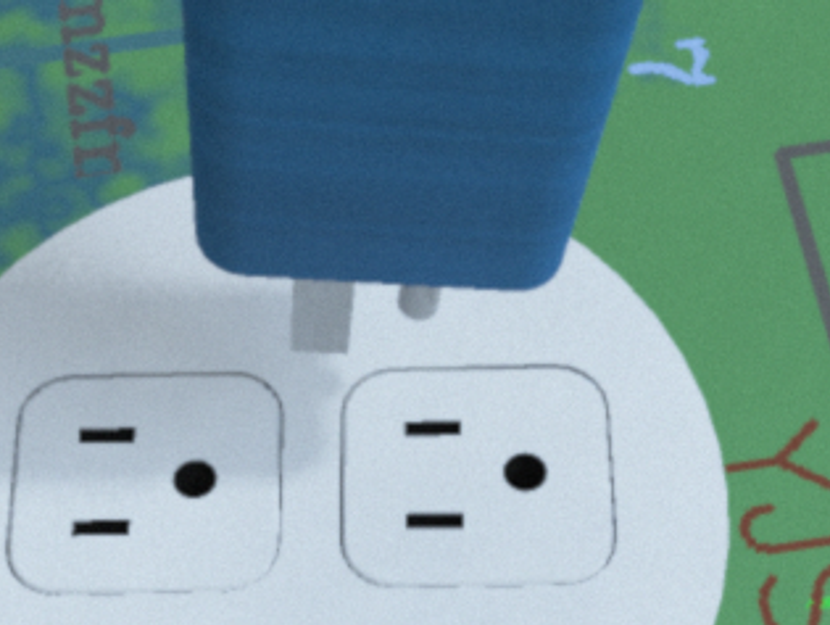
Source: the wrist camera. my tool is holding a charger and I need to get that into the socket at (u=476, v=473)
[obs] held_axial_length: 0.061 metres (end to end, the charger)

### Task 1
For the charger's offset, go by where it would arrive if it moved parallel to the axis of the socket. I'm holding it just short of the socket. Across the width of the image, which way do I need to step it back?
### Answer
To the right.
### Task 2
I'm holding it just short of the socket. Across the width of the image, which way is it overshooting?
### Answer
To the left.
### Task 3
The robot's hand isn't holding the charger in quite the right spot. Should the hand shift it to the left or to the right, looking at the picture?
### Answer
It should shift it to the right.
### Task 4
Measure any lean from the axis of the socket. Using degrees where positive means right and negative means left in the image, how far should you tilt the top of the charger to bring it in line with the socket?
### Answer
-7°
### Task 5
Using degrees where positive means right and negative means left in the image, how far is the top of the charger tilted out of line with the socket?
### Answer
7°
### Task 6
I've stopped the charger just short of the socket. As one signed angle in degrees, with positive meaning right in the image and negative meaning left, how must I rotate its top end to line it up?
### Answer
-7°
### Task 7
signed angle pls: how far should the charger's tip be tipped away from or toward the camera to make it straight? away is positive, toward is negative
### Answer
-2°
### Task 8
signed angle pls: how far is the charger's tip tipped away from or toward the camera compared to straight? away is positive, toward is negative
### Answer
+2°
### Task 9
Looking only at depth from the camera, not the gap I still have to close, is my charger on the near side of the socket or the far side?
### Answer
It's on the far side.
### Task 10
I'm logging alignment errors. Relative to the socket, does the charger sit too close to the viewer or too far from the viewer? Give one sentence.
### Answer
It sits too far from the viewer.
